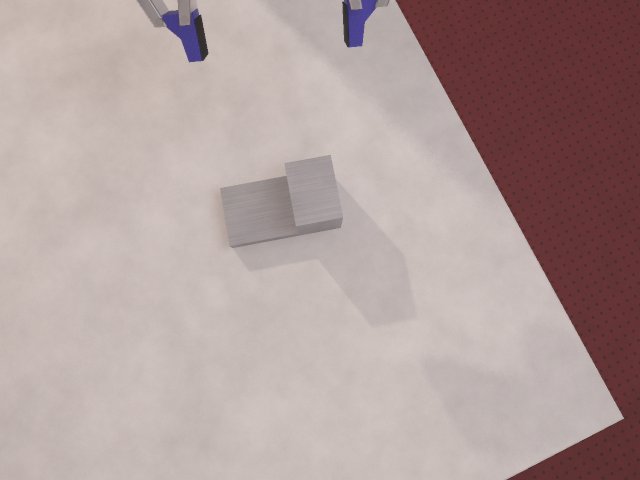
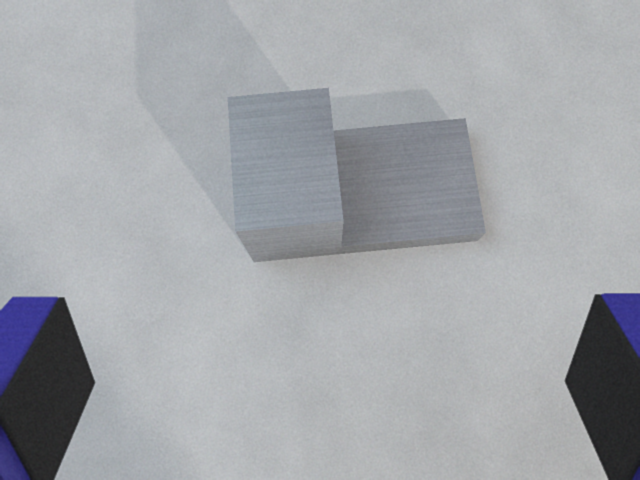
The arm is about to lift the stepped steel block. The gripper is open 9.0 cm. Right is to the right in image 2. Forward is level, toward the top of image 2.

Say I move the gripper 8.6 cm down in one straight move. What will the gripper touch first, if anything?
Nothing
